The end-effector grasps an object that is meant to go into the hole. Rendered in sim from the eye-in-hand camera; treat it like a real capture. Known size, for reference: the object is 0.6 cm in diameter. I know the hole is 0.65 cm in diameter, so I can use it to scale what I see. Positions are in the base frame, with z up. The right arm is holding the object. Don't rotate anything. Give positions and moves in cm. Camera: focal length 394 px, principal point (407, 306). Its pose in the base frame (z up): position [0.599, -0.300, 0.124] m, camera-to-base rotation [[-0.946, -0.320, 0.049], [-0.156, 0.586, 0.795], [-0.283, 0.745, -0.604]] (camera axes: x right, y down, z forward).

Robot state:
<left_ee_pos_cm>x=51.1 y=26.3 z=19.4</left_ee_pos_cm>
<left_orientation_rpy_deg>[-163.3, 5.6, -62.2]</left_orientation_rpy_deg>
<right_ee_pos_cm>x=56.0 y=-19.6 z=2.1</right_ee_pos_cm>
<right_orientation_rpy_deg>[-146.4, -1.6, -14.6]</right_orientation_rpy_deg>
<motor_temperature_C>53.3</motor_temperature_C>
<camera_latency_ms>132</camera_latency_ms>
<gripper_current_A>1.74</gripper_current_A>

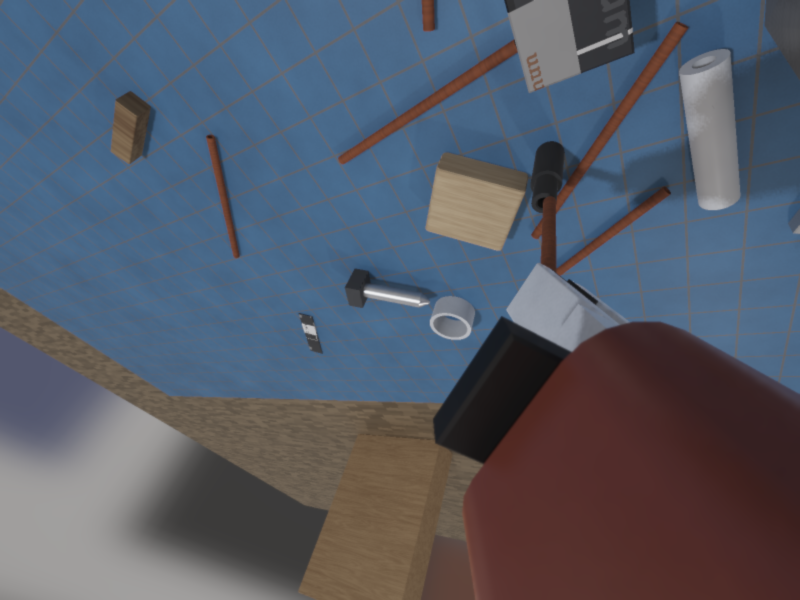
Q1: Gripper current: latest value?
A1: 1.74 A
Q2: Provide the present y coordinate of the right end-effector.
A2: -19.6
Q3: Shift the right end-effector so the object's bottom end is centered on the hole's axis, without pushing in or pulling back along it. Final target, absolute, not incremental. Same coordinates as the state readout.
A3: x=56.1 y=-19.1 z=2.1
